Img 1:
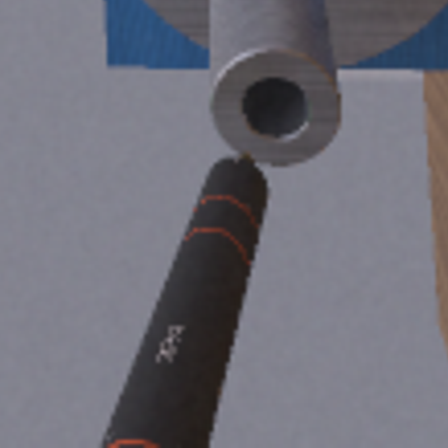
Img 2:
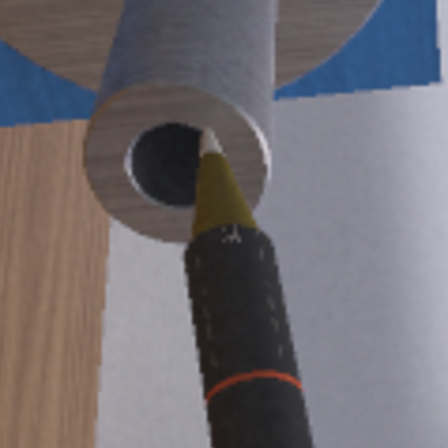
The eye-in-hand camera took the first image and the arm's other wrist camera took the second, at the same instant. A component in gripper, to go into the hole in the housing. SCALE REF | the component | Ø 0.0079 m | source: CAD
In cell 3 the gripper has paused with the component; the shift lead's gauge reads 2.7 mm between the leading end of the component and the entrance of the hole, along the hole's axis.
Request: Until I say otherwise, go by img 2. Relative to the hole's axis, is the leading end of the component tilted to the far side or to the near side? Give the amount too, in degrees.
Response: Near side, 18°

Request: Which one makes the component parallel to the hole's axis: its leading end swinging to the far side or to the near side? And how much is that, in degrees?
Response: Far side, 18°

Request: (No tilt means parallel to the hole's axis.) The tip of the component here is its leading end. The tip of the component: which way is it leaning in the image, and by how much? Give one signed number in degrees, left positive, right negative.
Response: 13°

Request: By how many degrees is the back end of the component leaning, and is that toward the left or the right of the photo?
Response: 13°, toward the right.

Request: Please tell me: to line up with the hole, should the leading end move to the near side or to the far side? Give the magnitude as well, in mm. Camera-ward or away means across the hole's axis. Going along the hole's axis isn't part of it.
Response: Far side, 5.9 mm

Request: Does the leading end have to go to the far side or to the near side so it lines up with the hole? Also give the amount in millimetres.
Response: Far side, 5.9 mm
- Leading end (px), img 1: (248, 154)
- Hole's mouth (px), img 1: (275, 109)
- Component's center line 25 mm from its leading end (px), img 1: (227, 219)
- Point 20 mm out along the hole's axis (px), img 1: (284, 215)
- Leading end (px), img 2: (207, 130)
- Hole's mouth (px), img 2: (177, 167)
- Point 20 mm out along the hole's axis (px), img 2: (159, 279)
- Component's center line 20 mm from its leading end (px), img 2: (237, 301)
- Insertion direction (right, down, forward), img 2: [-0.10, -0.64, 0.76]
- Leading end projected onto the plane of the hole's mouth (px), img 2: (208, 117)
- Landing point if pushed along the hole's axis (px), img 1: (247, 141)

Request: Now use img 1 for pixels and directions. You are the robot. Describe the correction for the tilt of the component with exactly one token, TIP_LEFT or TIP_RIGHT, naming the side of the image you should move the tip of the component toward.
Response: TIP_LEFT
